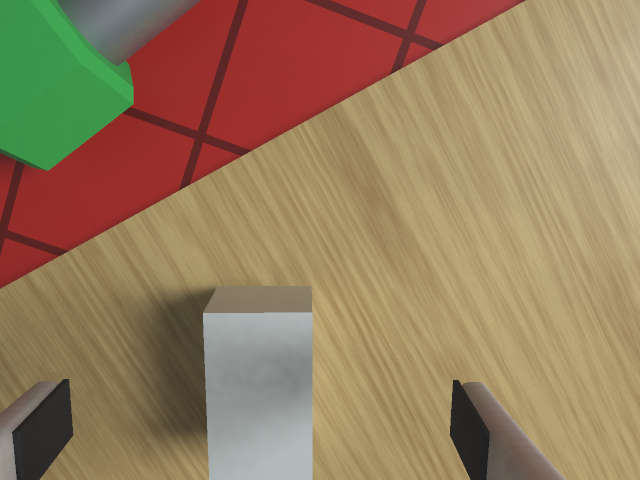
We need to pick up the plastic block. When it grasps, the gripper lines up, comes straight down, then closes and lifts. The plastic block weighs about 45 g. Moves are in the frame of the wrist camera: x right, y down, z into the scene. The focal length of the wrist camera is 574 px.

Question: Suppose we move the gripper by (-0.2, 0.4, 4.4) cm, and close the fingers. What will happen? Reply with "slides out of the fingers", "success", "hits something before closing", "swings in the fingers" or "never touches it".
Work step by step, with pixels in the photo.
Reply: Open fingertips: (125, 380) and (412, 380)
Their height above the table: 2.1 cm
Way in: clear.
The fingers overlap it by 0.8 cm from their tips.
Width at the pads: 3.1 cm
Once gripped, the pads press on it head-on.
Weight: about 45 g
Center of mass: (262, 379), 0.2 cm horizontally from the middle of where it's gripped
The pads can hold that.
Answer: success
